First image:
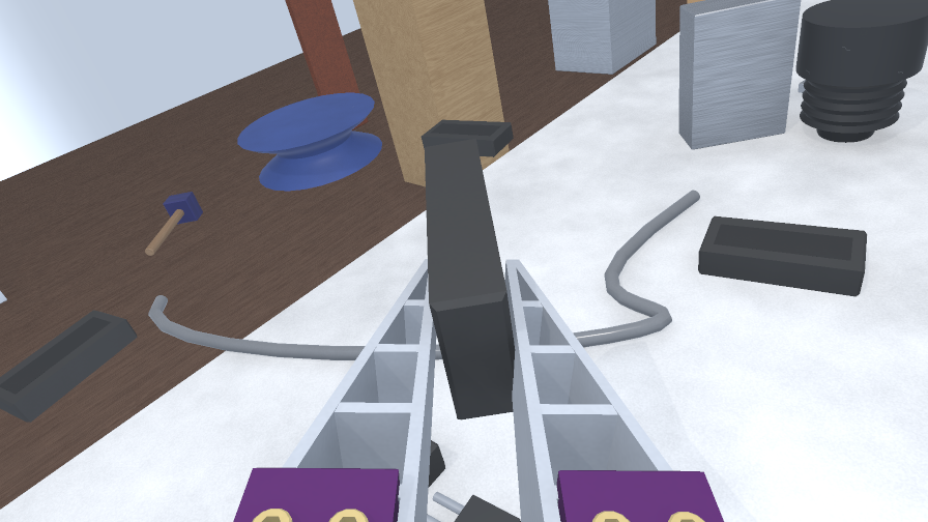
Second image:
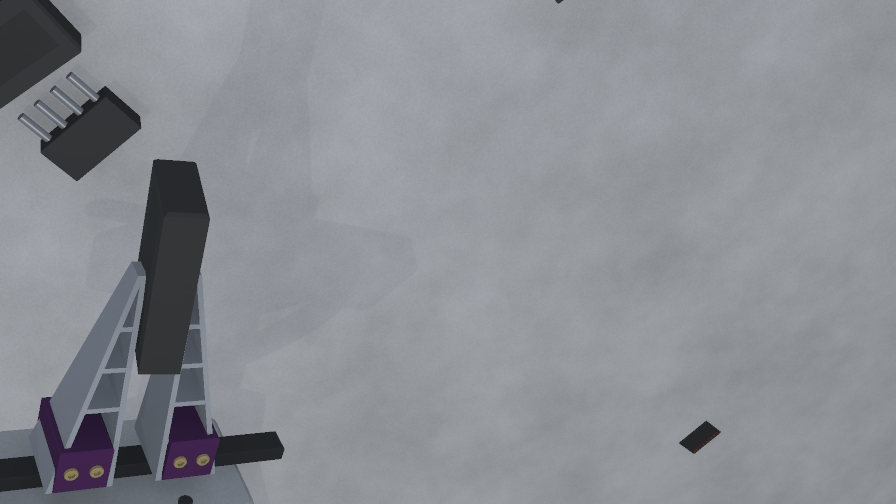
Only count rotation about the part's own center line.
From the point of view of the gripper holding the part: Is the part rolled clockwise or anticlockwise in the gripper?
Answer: anticlockwise
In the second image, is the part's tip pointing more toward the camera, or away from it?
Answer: toward
